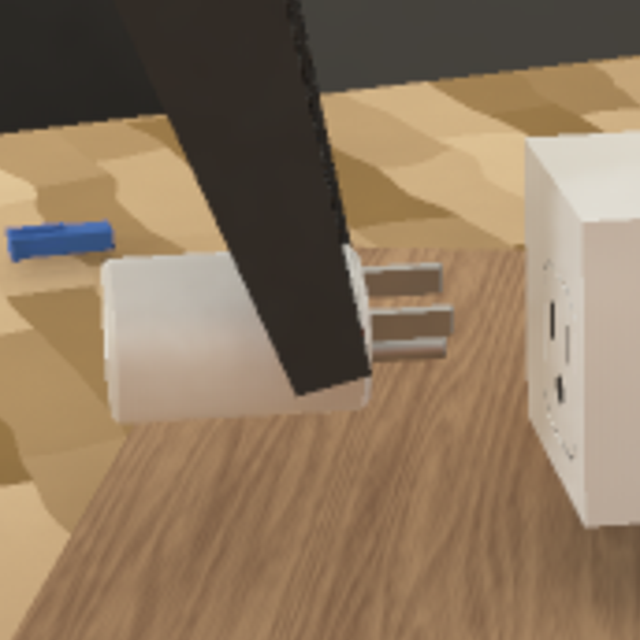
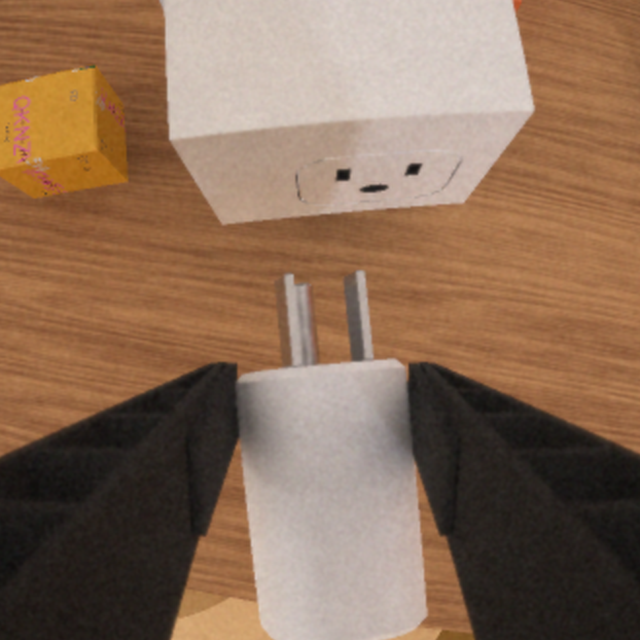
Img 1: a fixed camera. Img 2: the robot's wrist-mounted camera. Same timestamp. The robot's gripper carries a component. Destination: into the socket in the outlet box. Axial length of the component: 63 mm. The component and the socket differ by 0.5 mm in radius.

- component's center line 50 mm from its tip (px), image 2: [336, 558]
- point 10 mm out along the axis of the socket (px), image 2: [382, 231]
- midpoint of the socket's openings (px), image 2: [376, 180]
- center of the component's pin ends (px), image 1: [446, 321]
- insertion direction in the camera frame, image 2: [-0.10, -0.99, 0.03]

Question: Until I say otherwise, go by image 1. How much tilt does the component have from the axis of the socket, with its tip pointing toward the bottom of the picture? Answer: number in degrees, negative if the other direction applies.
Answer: 0
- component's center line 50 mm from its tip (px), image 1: [175, 337]
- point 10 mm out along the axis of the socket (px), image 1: [504, 362]
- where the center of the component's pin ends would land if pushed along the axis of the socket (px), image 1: [544, 315]
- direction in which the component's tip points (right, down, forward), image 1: [1.00, -0.06, 0.03]

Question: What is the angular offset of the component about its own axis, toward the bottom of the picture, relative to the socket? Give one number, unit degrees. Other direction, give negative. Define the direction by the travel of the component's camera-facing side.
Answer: 19

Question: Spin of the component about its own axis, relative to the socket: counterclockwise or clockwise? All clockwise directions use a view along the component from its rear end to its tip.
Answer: clockwise
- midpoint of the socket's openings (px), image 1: [559, 359]
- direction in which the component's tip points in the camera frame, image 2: [-0.10, -0.99, 0.03]

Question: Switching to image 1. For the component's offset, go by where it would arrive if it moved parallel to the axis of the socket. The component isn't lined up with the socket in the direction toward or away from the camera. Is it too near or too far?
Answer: Too far

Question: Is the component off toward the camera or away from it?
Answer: away
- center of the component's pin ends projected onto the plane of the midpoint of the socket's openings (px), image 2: [300, 181]
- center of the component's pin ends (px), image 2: [309, 279]
